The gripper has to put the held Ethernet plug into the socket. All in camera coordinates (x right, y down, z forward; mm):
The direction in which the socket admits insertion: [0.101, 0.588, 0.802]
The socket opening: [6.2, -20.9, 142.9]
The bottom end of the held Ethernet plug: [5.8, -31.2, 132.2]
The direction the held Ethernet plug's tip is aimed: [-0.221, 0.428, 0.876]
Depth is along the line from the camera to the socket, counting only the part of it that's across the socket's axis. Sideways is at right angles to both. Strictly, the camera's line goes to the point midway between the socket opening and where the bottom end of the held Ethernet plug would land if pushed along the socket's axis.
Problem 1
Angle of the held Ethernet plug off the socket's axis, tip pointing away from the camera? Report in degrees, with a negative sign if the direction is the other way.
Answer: 11

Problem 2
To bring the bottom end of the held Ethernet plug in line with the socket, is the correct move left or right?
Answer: left

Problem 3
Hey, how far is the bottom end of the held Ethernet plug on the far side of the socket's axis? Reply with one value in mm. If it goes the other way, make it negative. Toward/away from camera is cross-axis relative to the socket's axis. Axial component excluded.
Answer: 2

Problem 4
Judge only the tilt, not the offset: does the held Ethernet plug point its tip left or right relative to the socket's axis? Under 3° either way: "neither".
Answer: left
